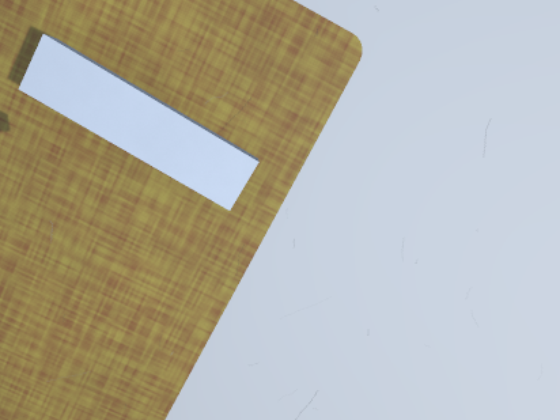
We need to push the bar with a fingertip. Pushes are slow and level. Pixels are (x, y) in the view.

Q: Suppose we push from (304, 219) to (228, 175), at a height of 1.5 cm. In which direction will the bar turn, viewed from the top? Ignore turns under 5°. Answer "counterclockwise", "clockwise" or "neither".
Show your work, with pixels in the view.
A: In the view, it goes mostly left.
The center of mass is at (144, 125).
The push's line passes through the center of mass.
Pushing left, through the center of mass, slides it with almost no turn.
Answer: neither
